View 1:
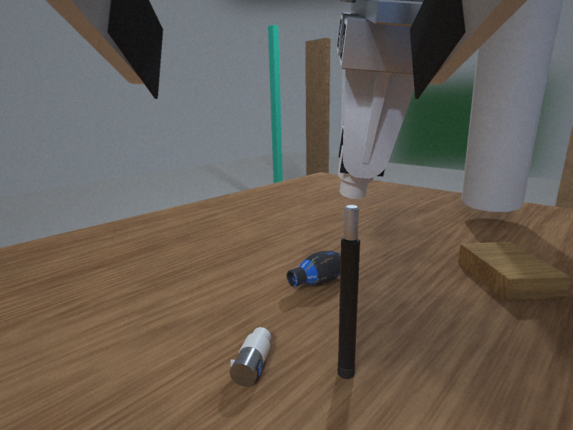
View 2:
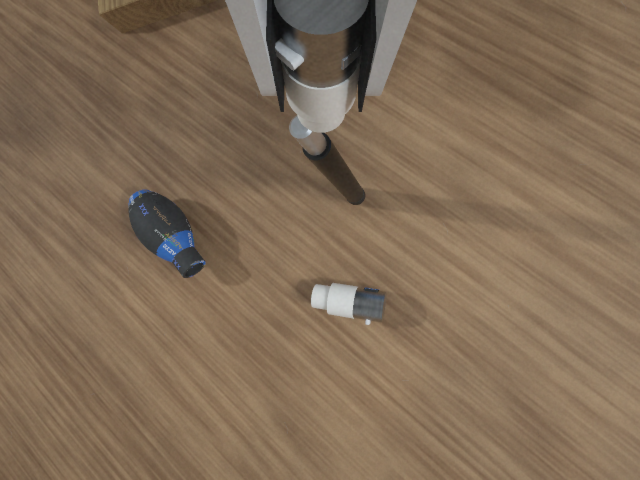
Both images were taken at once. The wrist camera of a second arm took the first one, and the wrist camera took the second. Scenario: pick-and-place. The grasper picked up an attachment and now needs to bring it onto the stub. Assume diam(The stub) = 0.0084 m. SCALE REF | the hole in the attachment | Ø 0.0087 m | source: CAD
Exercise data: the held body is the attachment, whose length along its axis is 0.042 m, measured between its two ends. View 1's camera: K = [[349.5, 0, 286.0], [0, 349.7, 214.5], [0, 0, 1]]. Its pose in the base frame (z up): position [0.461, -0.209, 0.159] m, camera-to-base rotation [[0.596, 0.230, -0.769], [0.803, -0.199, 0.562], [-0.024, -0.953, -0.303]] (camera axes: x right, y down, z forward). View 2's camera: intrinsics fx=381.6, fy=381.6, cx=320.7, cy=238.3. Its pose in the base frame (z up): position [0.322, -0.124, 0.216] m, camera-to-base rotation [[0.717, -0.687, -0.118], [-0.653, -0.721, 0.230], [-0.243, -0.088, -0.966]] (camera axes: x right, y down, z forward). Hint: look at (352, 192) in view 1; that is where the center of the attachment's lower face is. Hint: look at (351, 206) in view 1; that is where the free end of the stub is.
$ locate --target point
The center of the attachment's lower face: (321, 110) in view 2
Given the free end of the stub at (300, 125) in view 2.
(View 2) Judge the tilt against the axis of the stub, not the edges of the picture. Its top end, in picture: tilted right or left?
right
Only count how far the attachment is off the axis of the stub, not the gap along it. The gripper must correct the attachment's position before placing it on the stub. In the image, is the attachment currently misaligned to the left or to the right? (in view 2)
To the right
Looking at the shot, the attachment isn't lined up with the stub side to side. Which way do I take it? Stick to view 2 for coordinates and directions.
Left
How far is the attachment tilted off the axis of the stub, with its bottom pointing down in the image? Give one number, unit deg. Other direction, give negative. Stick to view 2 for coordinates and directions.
+6
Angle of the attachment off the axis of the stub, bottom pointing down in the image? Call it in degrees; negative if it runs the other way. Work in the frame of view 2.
+6
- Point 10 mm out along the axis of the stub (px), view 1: (352, 189)
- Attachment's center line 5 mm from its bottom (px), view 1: (354, 184)
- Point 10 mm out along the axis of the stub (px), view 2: (290, 112)
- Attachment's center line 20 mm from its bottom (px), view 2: (321, 67)
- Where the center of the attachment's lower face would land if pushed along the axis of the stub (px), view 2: (329, 124)
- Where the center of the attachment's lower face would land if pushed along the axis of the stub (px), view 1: (351, 211)
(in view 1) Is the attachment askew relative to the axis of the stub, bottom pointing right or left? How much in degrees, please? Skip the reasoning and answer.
7° left
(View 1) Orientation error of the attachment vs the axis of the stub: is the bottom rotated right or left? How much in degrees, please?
7° left
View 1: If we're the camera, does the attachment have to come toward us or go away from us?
away from us
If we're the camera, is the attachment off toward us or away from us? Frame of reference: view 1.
toward us
